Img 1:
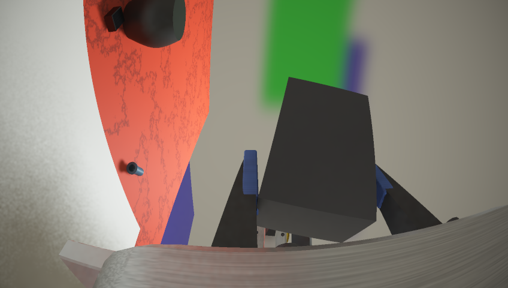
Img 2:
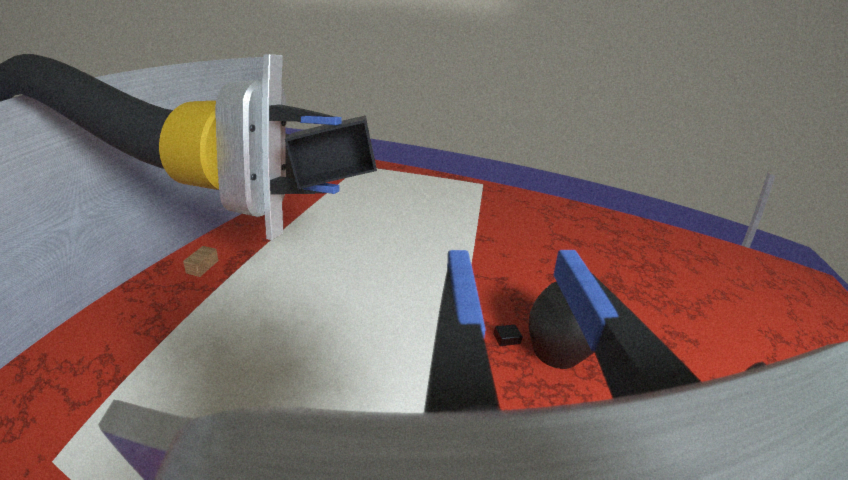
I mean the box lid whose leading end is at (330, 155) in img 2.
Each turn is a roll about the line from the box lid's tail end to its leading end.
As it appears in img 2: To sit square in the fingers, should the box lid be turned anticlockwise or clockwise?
Clockwise

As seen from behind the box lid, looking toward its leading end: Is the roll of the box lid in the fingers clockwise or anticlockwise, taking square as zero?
Clockwise

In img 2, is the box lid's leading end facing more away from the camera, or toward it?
Toward
